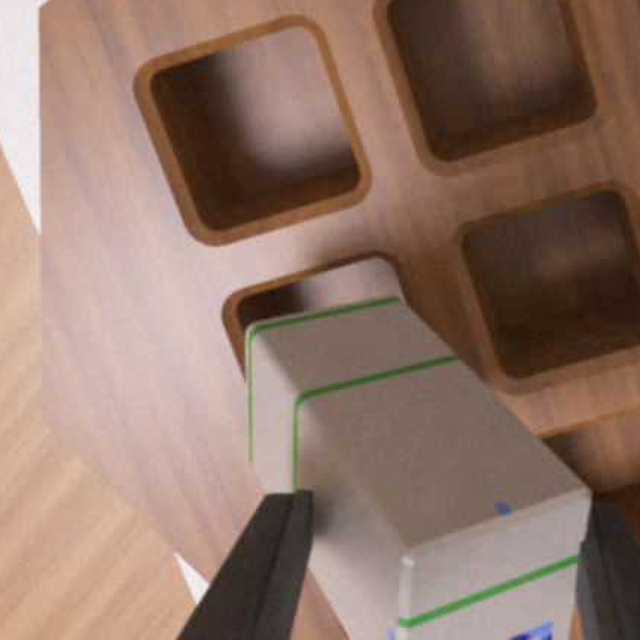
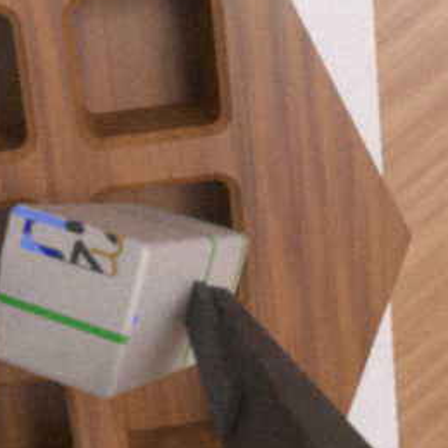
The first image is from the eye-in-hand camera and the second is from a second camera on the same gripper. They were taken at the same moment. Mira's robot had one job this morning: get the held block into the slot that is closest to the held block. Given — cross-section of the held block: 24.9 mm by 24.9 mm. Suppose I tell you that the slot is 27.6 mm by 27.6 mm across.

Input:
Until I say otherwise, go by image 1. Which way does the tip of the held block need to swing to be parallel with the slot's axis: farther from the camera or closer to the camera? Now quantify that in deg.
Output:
Farther, 1 deg

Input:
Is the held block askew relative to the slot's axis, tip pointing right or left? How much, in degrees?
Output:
Left, 32 deg

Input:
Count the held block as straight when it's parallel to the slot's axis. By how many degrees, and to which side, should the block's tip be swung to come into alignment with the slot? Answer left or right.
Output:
32 degrees, right

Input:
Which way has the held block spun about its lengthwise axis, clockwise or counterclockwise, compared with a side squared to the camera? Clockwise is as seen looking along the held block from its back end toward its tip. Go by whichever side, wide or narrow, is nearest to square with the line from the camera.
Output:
Clockwise

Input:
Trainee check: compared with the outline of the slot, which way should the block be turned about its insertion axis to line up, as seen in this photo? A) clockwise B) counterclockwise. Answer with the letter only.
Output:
B

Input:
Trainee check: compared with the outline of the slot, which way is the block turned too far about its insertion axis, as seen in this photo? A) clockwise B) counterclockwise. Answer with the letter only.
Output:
A

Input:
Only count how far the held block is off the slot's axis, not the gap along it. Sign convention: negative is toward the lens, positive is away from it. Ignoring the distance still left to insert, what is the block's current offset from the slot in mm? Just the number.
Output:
-1.3

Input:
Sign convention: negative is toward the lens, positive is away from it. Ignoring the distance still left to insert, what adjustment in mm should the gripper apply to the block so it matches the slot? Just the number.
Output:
1.3
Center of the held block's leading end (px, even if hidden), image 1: [322, 374]
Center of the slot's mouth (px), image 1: [334, 356]
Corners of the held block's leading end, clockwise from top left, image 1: [249, 325], [392, 295], [385, 418], [250, 455]
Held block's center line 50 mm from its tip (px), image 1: [492, 600]
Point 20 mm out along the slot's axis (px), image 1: [318, 411]
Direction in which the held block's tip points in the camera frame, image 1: [-0.49, -0.37, 0.79]
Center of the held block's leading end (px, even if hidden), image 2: [177, 278]
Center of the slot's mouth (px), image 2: [170, 252]
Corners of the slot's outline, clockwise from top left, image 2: [95, 198], [229, 180], [242, 305], [111, 323]
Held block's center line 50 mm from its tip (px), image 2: [61, 299]
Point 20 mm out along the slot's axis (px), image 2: [181, 287]
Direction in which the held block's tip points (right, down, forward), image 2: [0.36, 0.02, 0.93]
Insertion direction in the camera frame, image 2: [-0.11, -0.26, 0.96]
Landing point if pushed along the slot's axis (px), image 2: [171, 260]
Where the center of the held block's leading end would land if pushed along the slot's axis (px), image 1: [330, 347]
